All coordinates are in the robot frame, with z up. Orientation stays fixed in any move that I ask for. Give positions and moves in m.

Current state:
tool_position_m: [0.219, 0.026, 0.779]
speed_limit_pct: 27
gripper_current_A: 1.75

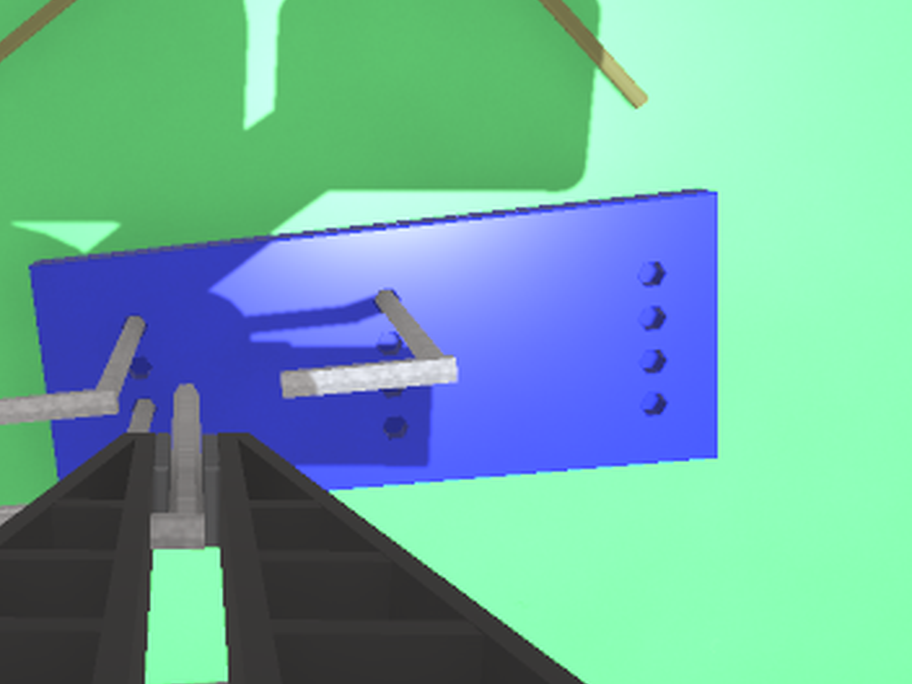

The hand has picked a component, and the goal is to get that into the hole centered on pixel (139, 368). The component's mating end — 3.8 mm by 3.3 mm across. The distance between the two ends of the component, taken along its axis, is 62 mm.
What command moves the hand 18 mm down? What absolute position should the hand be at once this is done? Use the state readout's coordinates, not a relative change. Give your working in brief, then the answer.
Now at [0.219, 0.026, 0.779]
Move by [0.000, 0.000, -0.018]
x: 0.219 + 0.000 = 0.219
y: 0.026 + 0.000 = 0.026
z: 0.779 - 0.018 = 0.761
Final answer: [0.219, 0.026, 0.761]
